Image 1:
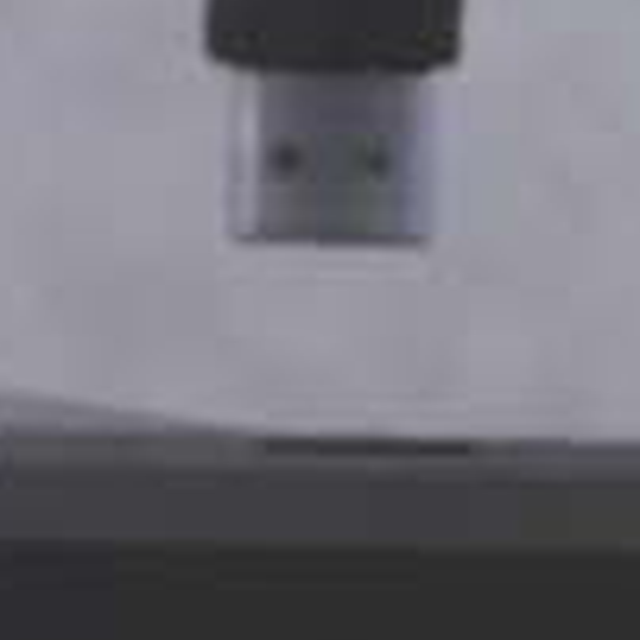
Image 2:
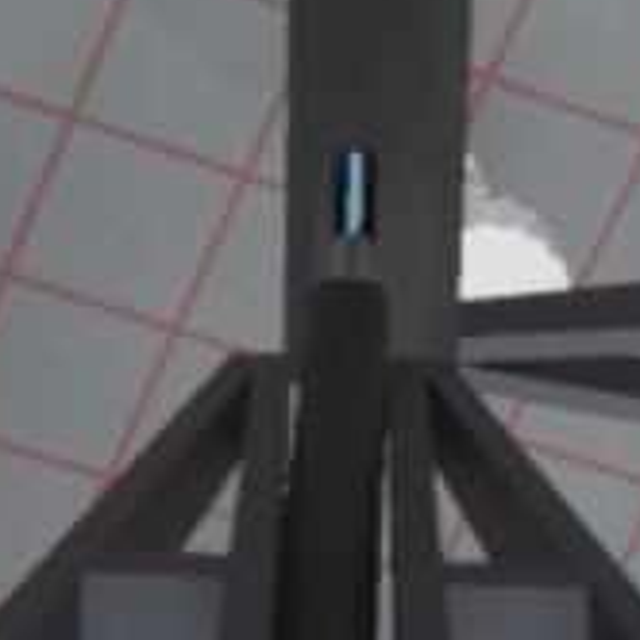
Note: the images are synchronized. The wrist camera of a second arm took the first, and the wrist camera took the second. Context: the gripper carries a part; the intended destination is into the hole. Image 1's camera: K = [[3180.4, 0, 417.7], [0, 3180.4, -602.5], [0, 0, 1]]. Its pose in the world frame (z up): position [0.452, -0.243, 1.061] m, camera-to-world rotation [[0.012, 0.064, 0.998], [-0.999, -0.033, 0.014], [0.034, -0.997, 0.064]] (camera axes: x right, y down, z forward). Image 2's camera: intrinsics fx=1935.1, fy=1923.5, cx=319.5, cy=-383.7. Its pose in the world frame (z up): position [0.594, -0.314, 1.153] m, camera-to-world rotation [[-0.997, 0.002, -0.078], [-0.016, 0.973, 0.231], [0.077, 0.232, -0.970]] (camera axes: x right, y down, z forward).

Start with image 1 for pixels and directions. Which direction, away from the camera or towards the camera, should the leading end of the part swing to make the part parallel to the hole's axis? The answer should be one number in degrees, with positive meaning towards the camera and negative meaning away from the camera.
-1.8
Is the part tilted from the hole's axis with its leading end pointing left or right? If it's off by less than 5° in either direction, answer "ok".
ok
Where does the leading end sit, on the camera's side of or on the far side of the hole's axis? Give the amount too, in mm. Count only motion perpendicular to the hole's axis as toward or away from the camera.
0.2 mm to the far side
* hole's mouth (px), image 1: x=368, y=446
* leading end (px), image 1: x=329, y=244
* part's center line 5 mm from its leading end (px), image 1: x=332, y=117
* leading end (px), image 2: x=352, y=282
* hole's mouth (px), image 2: x=354, y=199
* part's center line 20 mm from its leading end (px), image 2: x=338, y=480
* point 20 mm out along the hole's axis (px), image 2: x=352, y=372
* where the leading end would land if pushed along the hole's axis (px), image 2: x=352, y=220
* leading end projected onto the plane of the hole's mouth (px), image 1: x=325, y=444
